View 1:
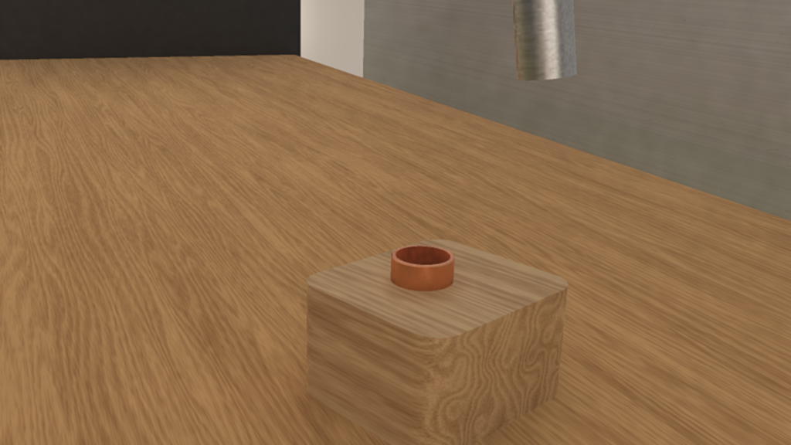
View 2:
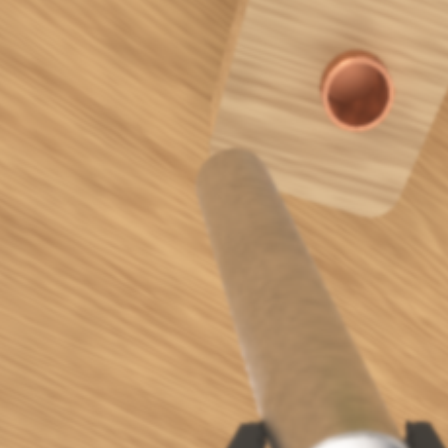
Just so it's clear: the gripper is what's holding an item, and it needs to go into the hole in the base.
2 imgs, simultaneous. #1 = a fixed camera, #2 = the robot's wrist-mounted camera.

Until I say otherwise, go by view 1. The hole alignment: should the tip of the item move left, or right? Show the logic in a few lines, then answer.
Leading end at (546, 76), hole at (422, 255)
Gap along the axis ≈ 74.5 mm
Pushed straight in, it lands at (529, 276)
Its miss has a component of 107.4 px right
Scale that way ≈ 2.6 px/mm
Offset = 107.4 / 2.6 = 41.3 mm
=> Left
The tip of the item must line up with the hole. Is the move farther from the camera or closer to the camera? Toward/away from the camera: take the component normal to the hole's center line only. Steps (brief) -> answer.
View 1: leading end at (546, 76), hole at (422, 255)
View 2: leading end at (233, 185), hole at (358, 95)
Let g be the gap along the axis, d the offset away from view 1's camera, and s the offset to the right in view 1
s ≈ 41.3 mm
In view 1 it looks 64.0 mm out along the axis: 0.94 g + 0.34 d - 0.02 s = 64.0
In view 2 it looks 6.4 mm out along the axis: 0.33 g + 0.94 d - 0.1 s = 6.4
Solving: g = 74.4 mm, d = -14.9 mm
=> Farther
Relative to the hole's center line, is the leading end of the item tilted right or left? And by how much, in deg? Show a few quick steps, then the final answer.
Leading end at (546, 76)
20 mm back along its center line: (543, 17)
If it were straight, that would be at (551, 17)
The difference has a component of 8.4 px left
At about 2.97 px/mm, that's 8.4 / 2.97 = 2.8 mm
Its back end leans asin(2.8 / 20) = 8° that way, so its leading end points right
=> 8 deg right
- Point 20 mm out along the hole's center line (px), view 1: (425, 207)
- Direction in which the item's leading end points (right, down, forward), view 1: [0.11, 0.96, 0.26]
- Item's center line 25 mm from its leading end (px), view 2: (248, 225)
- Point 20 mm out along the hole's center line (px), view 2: (366, 115)
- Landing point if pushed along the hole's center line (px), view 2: (231, 96)
